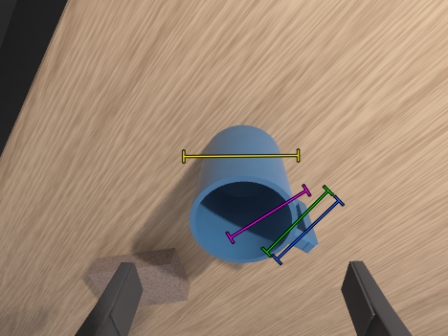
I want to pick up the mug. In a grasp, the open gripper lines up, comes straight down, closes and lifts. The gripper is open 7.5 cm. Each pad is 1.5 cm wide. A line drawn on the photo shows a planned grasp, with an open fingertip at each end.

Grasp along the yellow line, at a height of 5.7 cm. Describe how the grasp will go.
It slips out as the fingers close.
